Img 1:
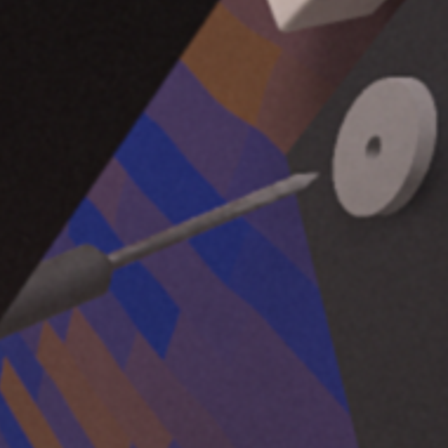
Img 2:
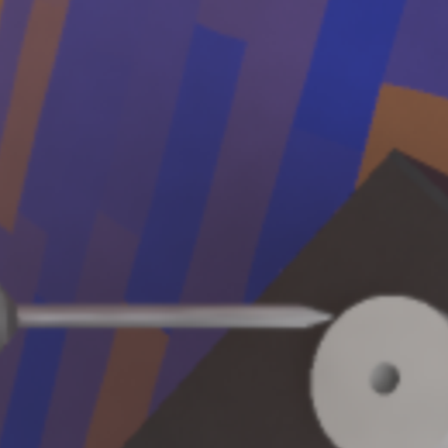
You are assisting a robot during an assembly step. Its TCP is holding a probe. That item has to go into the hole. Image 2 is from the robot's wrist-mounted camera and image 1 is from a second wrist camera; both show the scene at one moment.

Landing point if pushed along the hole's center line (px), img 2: (354, 326)
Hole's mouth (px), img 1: (373, 148)
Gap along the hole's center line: 2.7 mm
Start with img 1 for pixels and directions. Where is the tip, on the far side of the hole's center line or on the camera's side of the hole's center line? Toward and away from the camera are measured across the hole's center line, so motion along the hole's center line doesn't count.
Far side
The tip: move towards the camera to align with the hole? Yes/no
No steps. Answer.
Yes
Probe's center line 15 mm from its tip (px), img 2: (162, 316)
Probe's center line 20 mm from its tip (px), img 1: (167, 238)
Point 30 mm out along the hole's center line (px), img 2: (98, 256)
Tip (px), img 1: (318, 174)
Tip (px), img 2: (331, 316)
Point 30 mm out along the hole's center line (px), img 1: (91, 149)
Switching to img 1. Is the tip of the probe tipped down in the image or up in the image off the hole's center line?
Up
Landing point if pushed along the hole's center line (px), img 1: (342, 174)
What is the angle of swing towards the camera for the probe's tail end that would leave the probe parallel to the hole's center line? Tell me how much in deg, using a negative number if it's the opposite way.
-16
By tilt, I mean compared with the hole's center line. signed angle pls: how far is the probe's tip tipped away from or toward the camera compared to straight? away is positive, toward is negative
+16°
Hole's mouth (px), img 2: (384, 378)
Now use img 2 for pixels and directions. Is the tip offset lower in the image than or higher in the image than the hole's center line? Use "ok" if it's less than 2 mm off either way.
Higher
